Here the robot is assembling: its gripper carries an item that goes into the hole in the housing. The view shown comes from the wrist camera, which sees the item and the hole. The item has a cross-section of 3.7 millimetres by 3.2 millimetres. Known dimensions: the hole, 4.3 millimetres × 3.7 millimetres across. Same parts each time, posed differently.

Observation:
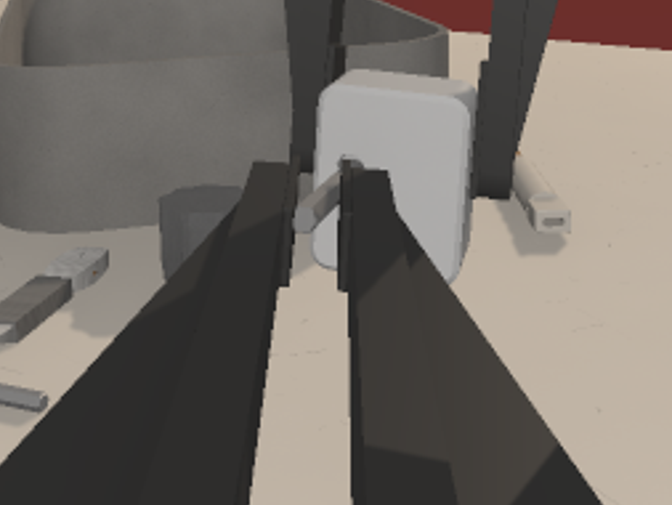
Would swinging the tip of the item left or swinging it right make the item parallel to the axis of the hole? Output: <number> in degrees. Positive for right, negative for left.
3

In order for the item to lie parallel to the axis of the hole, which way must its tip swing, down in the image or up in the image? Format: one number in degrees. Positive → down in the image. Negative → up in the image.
-6

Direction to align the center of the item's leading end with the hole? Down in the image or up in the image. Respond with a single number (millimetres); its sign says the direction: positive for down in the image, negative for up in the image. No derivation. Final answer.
0

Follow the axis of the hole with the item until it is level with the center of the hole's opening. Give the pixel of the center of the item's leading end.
(357, 166)

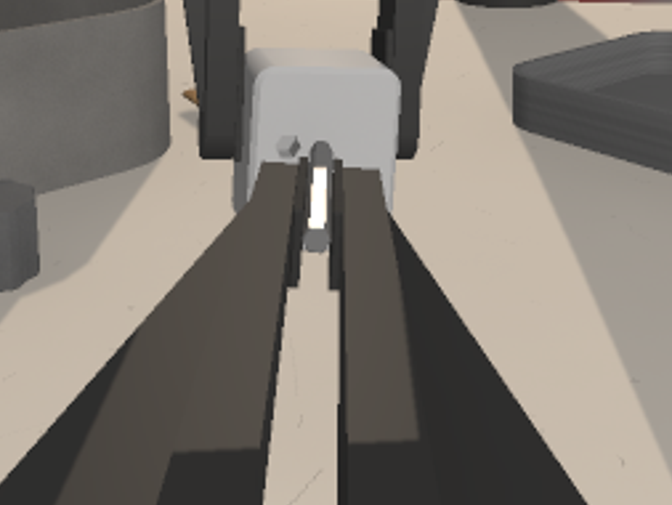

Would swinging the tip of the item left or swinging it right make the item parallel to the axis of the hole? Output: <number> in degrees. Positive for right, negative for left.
-14

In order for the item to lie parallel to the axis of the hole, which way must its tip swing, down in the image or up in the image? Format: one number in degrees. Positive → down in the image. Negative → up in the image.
-1

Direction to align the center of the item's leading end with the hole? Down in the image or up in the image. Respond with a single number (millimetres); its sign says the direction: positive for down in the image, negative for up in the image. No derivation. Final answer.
0

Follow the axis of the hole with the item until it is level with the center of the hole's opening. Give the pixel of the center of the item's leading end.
(318, 146)

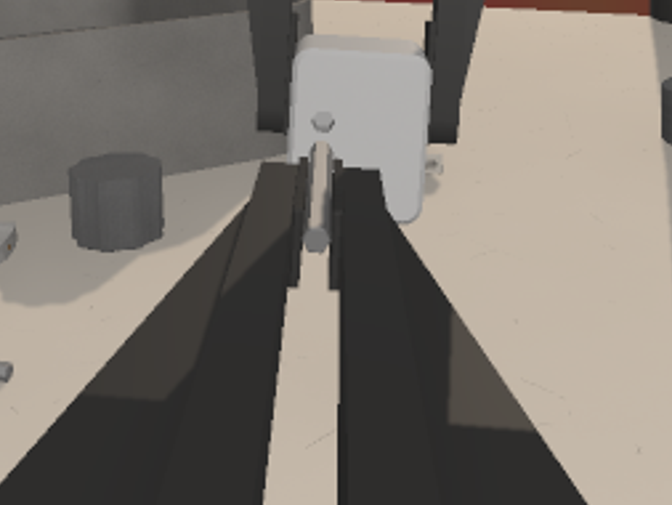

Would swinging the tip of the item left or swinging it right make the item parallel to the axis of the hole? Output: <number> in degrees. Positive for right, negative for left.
0

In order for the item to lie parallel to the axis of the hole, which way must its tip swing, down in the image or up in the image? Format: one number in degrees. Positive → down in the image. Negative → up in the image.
0

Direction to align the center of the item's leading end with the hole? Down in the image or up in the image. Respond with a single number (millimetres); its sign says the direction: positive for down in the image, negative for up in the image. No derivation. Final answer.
0

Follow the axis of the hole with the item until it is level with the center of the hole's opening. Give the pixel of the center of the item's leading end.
(323, 121)
